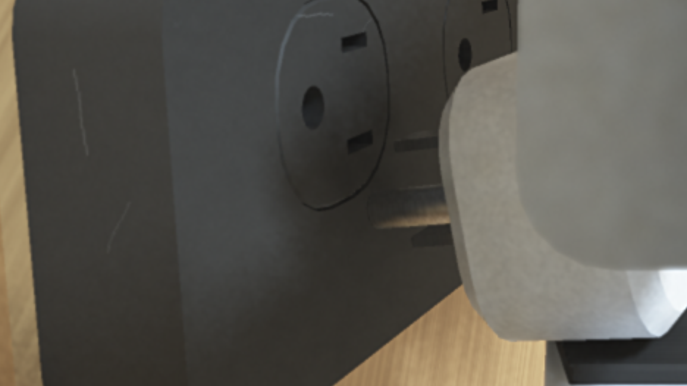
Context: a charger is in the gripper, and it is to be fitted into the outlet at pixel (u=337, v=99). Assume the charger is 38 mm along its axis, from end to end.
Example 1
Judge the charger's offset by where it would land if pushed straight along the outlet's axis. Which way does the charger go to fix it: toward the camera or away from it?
Toward the camera, 12.4 mm.
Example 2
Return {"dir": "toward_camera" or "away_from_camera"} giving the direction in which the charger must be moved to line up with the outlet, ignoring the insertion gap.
{"dir": "toward_camera"}
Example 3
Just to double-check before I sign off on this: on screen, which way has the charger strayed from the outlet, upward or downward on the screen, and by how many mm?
Downward, 12.0 mm
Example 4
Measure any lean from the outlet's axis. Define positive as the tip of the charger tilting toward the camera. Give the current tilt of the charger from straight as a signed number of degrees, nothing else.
-2
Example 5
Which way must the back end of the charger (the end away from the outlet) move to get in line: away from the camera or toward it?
Away from the camera
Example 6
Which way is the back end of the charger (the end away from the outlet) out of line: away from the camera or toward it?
Toward it
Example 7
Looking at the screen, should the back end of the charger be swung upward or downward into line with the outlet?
downward
